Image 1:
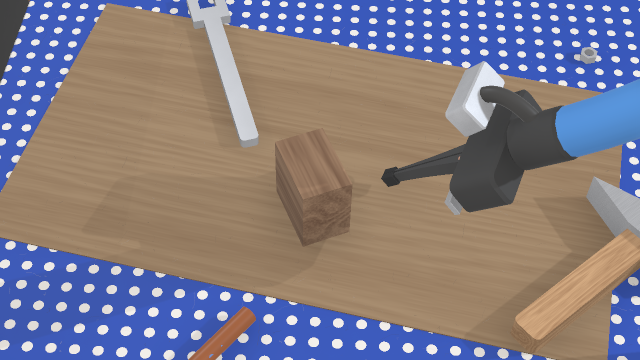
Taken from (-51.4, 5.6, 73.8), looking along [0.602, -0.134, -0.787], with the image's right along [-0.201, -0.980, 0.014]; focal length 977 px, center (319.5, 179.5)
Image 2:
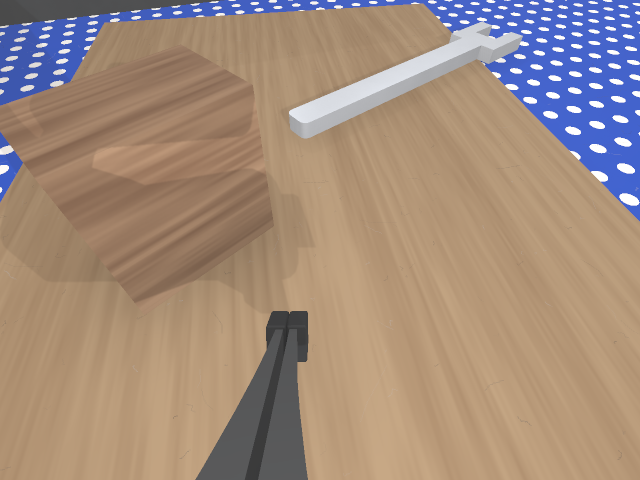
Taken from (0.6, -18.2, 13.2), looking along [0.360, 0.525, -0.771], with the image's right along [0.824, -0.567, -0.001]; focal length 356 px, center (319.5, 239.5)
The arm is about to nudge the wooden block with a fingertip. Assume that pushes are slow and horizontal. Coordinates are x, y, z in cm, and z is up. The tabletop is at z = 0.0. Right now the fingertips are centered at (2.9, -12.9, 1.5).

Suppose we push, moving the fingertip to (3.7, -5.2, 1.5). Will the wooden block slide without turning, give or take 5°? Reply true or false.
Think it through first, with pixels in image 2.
The push goes from (289, 327) to (218, 193).
In image 2, it goes mostly up.
The center of mass is at (162, 181). Projected to the push's height, it's at (178, 216).
The push's line passes right of the center of mass.
Pushing up, right of the center of mass, turns it counterclockwise.
Answer: false

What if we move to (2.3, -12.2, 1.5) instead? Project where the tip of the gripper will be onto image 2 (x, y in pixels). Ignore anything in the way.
(266, 320)

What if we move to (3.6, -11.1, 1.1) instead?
(280, 288)

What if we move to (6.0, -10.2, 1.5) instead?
(317, 239)

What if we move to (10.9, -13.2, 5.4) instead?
(482, 161)
